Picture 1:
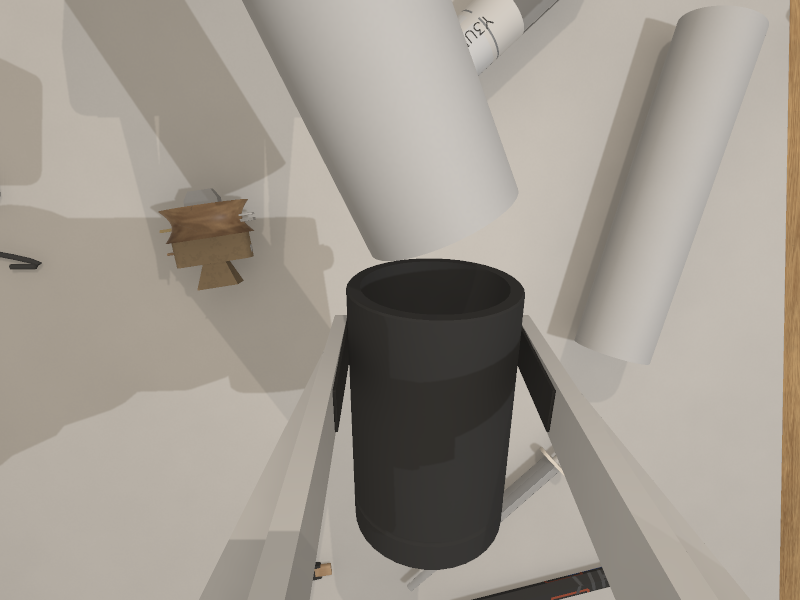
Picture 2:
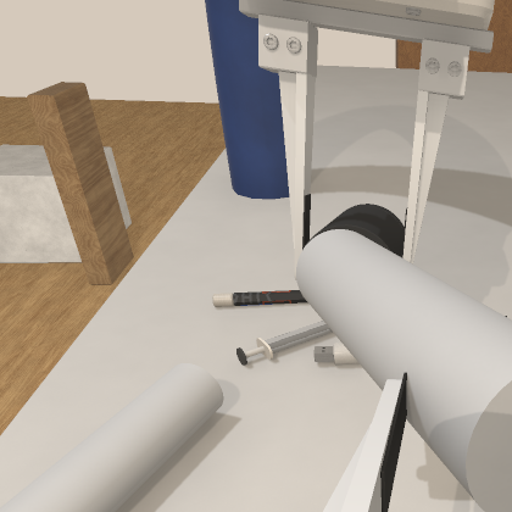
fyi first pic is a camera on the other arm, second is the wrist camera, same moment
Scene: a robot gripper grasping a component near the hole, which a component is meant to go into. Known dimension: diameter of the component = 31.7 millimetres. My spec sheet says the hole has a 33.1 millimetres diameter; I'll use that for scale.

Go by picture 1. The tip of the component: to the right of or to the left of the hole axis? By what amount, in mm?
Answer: Right, 1.0 mm
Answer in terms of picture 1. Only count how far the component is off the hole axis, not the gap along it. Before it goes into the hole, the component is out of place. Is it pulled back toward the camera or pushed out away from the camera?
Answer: Pulled back
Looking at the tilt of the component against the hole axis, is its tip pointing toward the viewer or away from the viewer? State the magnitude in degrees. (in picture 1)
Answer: Away, 5°
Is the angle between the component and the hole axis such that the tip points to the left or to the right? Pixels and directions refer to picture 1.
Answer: Right
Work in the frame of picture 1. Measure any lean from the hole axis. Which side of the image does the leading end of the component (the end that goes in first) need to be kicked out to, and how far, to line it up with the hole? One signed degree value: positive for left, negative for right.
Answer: 24°
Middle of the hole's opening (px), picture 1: (434, 284)
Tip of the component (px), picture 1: (441, 219)
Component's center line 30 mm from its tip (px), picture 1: (377, 70)
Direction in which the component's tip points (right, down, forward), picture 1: [0.42, 0.82, 0.39]
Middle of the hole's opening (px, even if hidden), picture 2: (348, 275)
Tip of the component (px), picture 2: (340, 273)
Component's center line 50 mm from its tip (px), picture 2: (384, 310)
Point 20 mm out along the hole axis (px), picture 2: (339, 288)
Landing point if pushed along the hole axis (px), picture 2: (347, 263)
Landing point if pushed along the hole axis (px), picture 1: (438, 291)
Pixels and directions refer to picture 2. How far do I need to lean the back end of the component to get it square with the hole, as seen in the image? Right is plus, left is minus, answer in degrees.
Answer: -25°
